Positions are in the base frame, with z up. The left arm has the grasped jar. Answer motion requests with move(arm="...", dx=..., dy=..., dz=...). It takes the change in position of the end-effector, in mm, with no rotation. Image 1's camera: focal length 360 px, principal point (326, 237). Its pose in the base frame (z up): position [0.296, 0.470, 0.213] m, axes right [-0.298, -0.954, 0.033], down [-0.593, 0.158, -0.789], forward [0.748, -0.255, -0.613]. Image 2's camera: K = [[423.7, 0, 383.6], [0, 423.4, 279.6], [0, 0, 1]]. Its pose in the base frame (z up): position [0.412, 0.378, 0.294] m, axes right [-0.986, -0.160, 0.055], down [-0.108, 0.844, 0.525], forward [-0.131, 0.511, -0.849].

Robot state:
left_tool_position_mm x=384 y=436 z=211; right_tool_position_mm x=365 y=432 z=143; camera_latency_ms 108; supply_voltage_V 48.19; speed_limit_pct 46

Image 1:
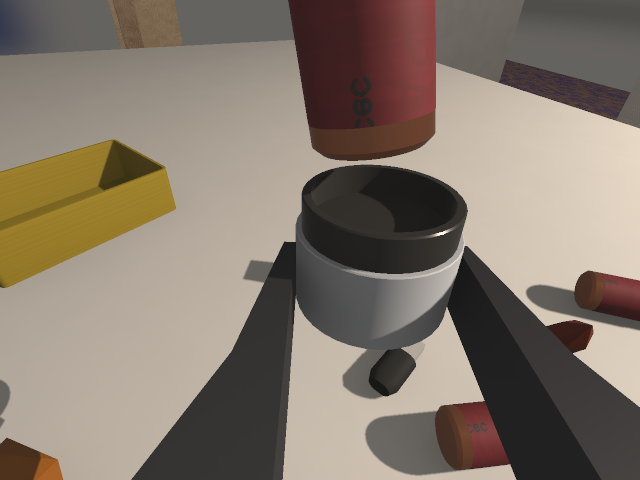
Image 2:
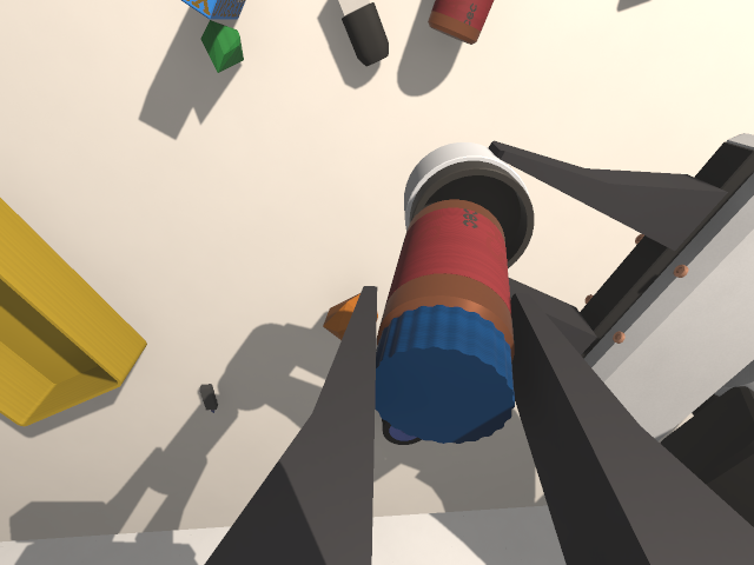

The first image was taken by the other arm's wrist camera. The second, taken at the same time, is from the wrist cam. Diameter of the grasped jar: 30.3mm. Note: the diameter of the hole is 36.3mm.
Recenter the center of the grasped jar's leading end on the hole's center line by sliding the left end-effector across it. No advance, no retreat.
move(arm="left", dx=-7, dy=-1, dz=1)
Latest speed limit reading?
46%
